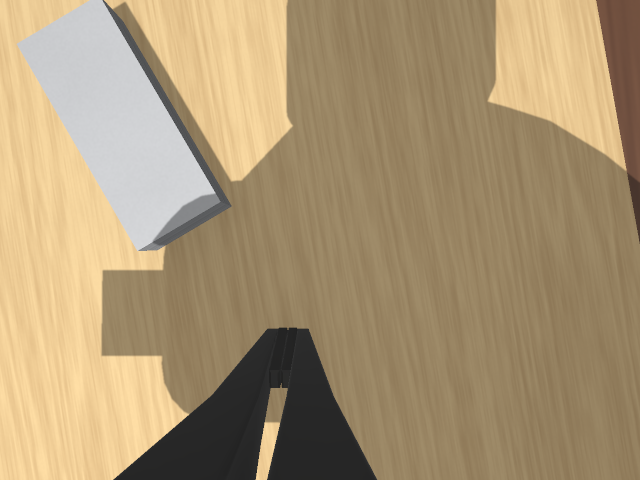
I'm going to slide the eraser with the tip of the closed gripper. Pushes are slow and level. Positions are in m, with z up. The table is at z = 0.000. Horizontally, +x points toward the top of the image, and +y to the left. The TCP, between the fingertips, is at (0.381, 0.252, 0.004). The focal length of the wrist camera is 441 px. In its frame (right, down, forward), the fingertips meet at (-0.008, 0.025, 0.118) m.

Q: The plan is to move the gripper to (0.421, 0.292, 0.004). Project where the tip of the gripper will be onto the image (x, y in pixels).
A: (139, 182)

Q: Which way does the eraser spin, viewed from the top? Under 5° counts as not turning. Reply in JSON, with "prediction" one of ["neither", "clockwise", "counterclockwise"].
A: {"prediction": "clockwise"}

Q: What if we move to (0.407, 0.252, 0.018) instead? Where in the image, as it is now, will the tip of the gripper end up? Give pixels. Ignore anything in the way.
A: (283, 234)

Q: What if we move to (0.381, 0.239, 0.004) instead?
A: (337, 334)

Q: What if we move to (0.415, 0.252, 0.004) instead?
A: (288, 207)
